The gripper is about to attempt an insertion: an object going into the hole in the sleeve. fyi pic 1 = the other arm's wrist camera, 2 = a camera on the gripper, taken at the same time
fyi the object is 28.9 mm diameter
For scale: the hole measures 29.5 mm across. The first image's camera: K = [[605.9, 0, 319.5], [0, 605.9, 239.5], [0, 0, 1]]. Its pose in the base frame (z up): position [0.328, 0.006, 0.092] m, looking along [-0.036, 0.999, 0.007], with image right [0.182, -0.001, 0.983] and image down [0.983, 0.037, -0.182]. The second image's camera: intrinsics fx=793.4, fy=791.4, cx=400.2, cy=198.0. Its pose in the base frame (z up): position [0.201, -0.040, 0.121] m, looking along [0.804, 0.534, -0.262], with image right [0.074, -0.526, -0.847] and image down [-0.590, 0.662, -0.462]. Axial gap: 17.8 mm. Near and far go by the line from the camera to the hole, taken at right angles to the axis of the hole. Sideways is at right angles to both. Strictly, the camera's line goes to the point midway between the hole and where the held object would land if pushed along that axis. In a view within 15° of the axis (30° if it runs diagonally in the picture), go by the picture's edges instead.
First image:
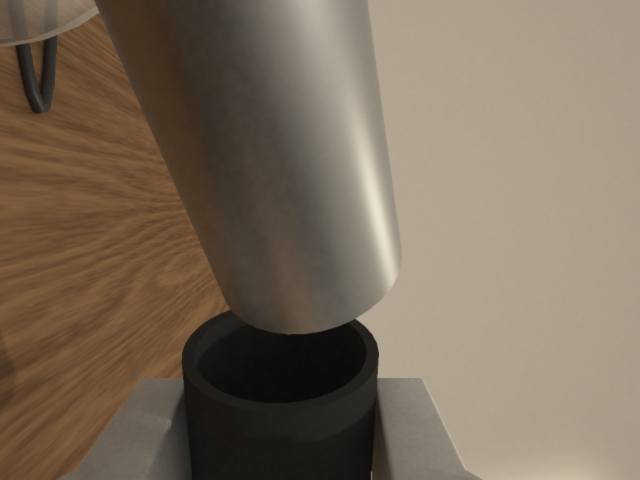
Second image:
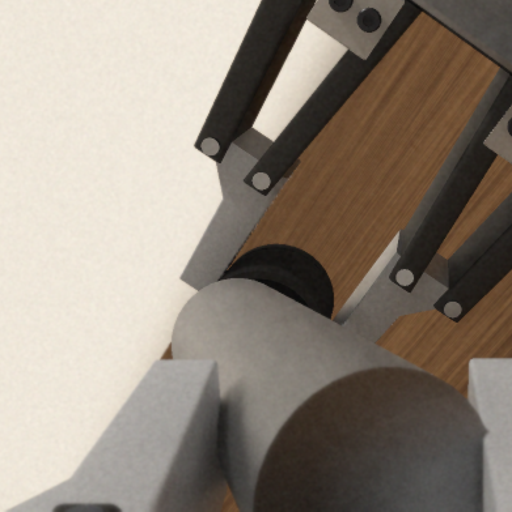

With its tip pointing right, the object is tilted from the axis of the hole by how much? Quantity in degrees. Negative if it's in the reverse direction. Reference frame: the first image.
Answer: 12.2
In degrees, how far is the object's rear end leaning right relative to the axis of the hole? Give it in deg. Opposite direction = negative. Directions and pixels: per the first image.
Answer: -12.2
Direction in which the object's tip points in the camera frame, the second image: [-0.35, 0.00, 0.94]
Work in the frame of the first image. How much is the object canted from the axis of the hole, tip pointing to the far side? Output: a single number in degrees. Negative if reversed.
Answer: 18.4
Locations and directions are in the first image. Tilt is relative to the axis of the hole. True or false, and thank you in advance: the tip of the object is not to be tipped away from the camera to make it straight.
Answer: True
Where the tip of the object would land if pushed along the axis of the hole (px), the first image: (309, 356)
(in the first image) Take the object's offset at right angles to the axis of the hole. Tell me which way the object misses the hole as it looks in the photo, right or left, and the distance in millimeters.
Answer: Right, 4.8 millimeters
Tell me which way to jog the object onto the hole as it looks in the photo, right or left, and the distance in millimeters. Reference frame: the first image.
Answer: Left, 4.8 millimeters
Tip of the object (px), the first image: (309, 261)
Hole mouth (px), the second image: (259, 334)
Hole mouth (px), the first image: (281, 348)
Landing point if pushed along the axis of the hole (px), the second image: (248, 316)
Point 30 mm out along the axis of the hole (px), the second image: (236, 379)
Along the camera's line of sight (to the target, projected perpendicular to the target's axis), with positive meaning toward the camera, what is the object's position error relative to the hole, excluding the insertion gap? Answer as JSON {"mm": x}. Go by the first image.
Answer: {"mm": 2.6}
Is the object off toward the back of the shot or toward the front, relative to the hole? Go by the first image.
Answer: Toward the front
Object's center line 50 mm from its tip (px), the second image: (280, 388)
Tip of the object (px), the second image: (235, 339)
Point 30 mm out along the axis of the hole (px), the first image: (278, 181)
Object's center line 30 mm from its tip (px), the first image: (262, 91)
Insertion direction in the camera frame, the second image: [-0.01, -0.16, 0.99]
